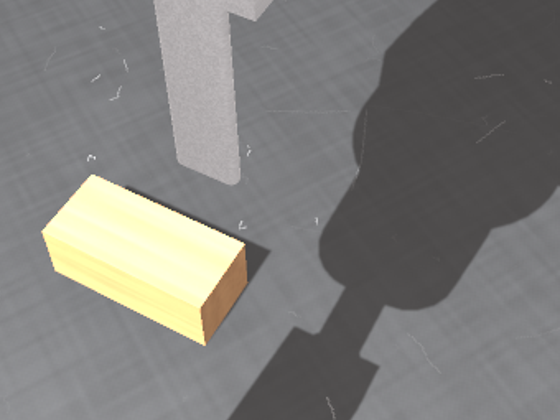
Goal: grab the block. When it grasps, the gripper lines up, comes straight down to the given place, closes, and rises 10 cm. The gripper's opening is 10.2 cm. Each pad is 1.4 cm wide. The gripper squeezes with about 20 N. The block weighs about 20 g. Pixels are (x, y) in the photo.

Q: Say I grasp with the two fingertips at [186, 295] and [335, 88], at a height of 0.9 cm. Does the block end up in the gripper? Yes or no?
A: No
